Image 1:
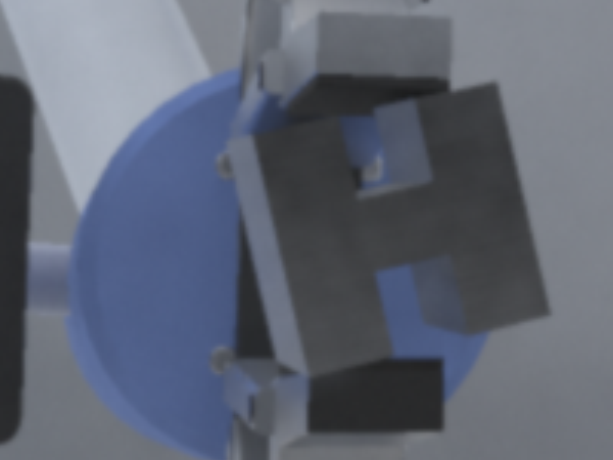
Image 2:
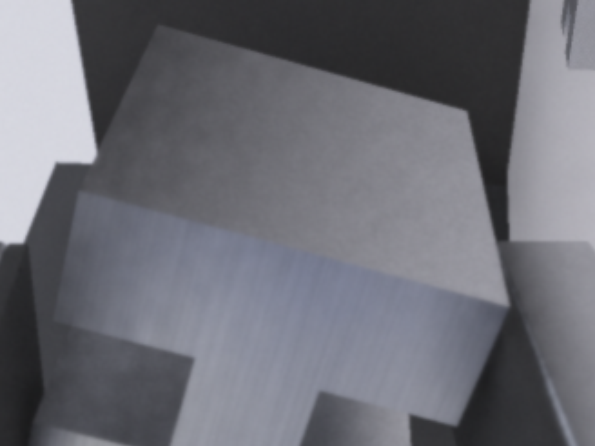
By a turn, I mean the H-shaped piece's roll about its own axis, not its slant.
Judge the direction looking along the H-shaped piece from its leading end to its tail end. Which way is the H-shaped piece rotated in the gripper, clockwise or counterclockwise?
Counterclockwise
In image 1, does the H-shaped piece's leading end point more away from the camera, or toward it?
Toward
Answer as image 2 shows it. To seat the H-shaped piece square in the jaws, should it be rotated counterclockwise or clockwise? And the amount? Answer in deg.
15 degrees counterclockwise
